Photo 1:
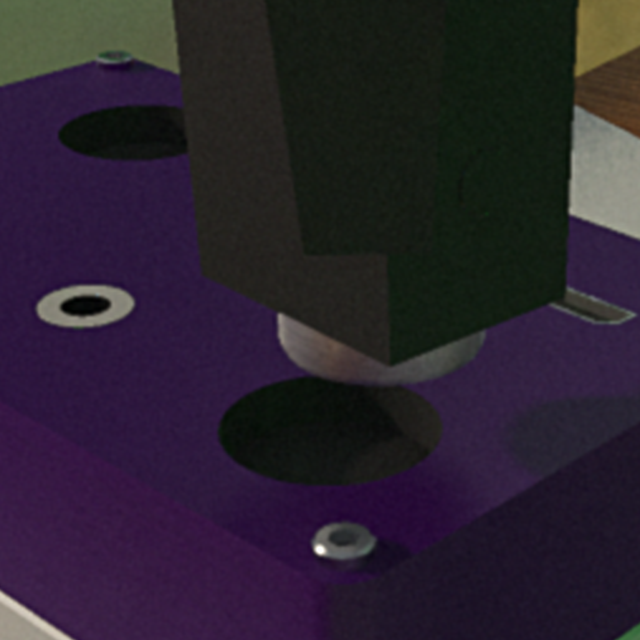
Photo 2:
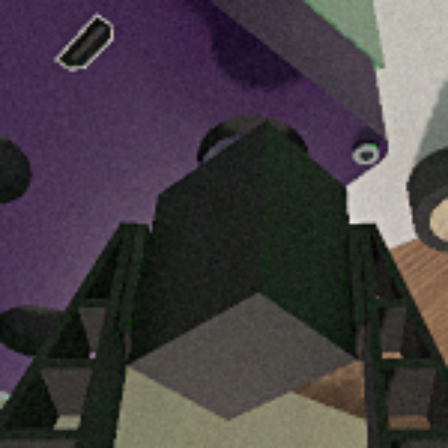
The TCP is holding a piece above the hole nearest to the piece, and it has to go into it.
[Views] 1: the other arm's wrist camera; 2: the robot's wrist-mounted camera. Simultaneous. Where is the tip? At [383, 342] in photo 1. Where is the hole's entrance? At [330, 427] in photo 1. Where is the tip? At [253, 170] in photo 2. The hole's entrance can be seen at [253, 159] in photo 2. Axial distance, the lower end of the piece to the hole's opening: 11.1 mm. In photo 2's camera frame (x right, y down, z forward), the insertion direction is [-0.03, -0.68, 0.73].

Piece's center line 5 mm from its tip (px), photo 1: [381, 300]
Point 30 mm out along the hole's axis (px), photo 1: [319, 176]
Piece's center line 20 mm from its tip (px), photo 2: [249, 237]
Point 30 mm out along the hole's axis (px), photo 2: [251, 253]
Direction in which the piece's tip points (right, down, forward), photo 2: [0.00, -0.69, 0.72]
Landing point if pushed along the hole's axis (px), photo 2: [253, 138]
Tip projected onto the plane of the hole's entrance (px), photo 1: [384, 428]
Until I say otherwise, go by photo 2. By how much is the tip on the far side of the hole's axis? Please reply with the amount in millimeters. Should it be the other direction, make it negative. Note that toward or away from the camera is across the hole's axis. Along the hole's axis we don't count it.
-6.4
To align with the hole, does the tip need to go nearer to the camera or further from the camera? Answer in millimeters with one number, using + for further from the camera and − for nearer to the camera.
6.4
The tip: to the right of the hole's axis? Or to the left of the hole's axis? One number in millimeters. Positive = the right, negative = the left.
0.1
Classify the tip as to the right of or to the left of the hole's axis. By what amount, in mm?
0.1 mm right
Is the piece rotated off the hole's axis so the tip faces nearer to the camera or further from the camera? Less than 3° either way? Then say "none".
none
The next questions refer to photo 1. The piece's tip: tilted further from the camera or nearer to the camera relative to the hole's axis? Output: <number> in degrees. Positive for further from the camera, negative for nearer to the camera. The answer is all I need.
-2
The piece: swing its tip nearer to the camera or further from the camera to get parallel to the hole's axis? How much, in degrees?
2° further
